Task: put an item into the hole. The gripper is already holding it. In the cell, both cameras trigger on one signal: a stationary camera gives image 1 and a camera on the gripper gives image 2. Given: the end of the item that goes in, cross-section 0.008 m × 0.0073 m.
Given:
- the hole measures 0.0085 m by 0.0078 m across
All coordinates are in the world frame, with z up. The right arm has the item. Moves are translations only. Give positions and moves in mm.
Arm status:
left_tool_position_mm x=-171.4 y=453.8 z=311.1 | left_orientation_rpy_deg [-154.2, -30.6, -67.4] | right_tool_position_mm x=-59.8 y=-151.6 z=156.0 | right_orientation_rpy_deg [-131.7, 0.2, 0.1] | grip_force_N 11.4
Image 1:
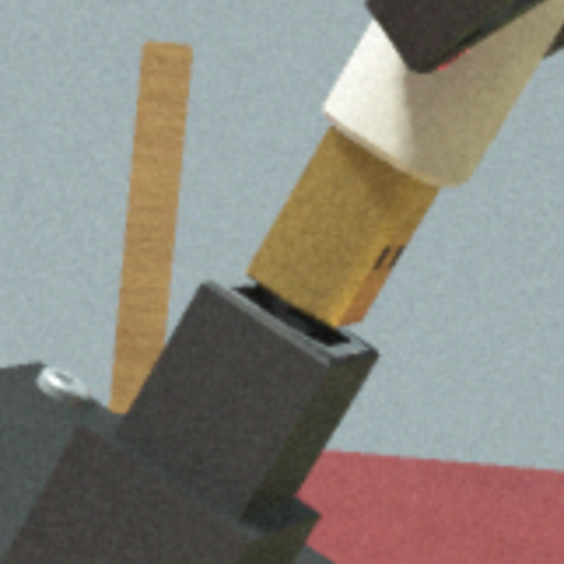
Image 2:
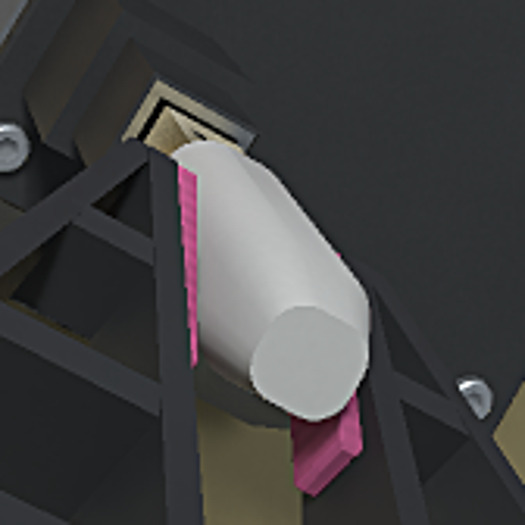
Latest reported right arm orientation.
[-131.7, 0.2, 0.1]
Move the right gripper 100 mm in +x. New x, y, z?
x=40.2 y=-151.6 z=156.0
